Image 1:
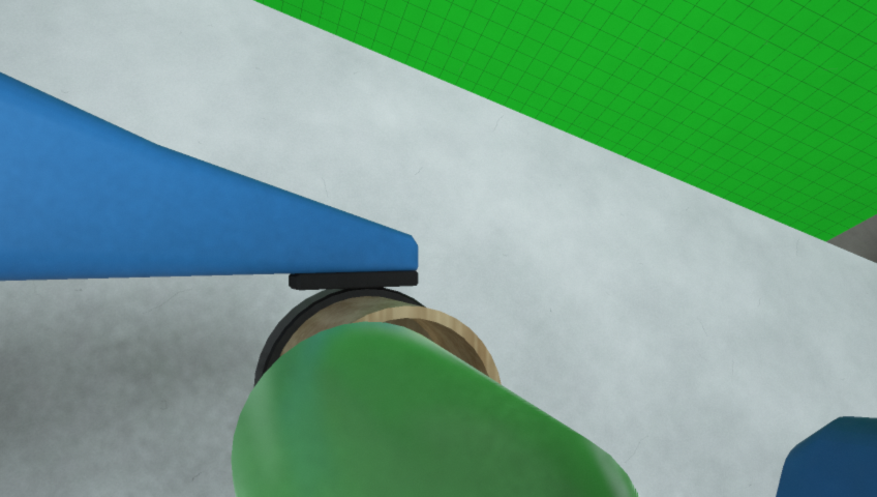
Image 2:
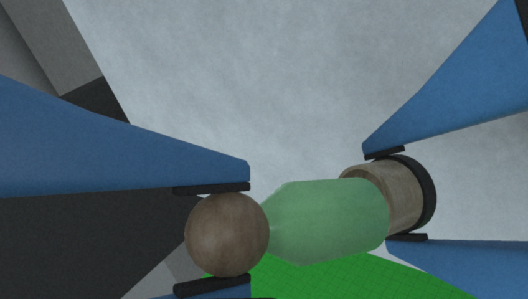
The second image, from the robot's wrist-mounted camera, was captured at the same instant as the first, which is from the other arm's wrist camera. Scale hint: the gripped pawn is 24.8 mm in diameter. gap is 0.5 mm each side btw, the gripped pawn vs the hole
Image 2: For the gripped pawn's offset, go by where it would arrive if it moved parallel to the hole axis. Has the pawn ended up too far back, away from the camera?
No

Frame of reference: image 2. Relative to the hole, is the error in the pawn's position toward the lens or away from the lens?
Toward the lens

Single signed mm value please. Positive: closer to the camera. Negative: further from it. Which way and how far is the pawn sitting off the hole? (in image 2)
9.3

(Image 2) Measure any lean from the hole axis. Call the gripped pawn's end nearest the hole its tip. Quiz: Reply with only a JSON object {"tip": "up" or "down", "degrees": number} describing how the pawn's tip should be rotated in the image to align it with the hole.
{"tip": "up", "degrees": 6}

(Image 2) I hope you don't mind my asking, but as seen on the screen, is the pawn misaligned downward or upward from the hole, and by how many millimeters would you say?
Downward, 3.5 mm
